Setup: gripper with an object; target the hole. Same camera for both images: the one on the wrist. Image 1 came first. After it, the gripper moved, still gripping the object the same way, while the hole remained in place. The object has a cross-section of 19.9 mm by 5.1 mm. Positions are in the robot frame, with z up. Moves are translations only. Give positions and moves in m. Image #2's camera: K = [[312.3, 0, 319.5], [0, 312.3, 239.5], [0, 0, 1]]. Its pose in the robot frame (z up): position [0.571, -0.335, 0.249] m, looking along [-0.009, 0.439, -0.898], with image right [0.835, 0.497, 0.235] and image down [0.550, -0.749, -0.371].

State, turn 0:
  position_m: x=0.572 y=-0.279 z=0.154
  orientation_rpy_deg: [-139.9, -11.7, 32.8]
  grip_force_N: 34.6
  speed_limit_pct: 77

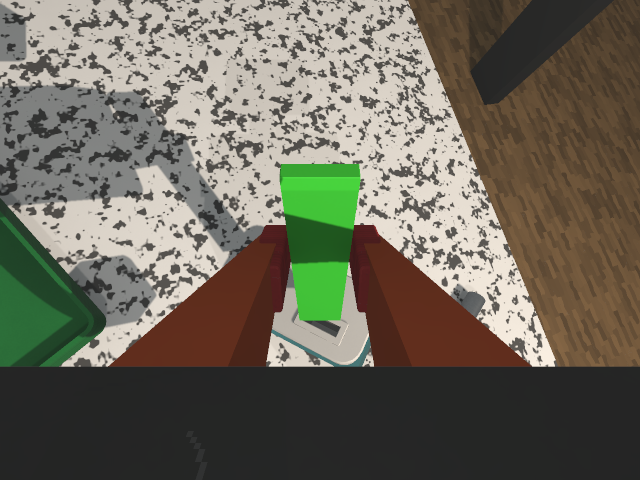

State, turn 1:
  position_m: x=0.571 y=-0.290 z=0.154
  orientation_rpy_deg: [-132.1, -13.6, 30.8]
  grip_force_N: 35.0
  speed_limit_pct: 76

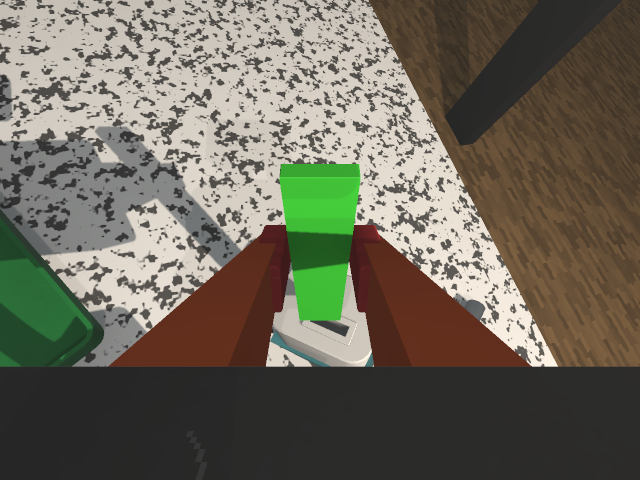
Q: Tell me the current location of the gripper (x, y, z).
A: x=0.571 y=-0.290 z=0.154

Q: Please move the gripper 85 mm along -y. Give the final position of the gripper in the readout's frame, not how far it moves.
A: x=0.571 y=-0.375 z=0.154

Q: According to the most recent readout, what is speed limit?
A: 76%

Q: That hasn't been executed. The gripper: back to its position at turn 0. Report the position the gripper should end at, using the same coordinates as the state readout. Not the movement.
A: x=0.572 y=-0.279 z=0.154
